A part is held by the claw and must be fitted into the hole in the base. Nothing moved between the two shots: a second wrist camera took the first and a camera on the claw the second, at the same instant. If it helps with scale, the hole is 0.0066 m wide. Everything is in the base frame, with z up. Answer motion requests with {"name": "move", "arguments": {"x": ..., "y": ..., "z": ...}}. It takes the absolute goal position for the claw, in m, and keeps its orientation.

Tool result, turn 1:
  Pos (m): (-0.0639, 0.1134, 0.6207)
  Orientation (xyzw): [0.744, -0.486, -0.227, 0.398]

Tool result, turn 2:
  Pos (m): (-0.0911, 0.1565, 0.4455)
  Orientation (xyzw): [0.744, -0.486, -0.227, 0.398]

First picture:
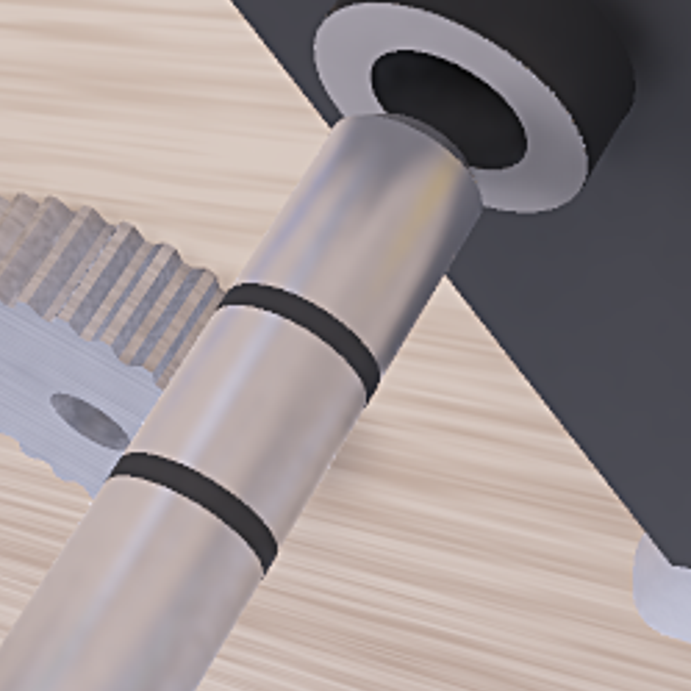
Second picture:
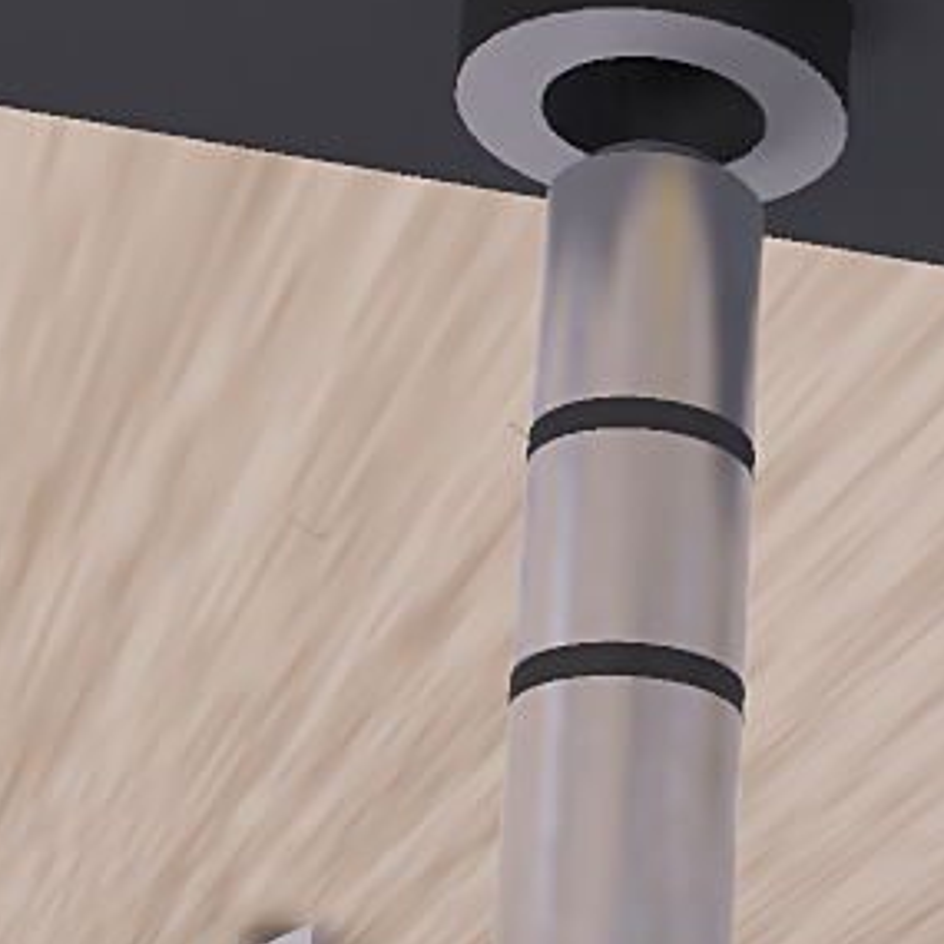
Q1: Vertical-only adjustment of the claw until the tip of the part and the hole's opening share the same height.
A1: {"name": "move", "arguments": {"x": -0.0911, "y": 0.1565, "z": 0.4436}}

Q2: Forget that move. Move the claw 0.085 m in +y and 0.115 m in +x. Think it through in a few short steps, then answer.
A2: Now at (-0.0911, 0.1565, 0.4455)
Move by (0.1150, 0.0850, 0.0000)
x: -0.0911 + 0.1150 = 0.0239
y: 0.1565 + 0.0850 = 0.2415
z: 0.4455 + 0.0000 = 0.4455
Final answer: {"name": "move", "arguments": {"x": 0.0239, "y": 0.2415, "z": 0.4455}}

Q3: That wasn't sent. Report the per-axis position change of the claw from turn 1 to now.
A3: (-0.0272, 0.0431, -0.1752)
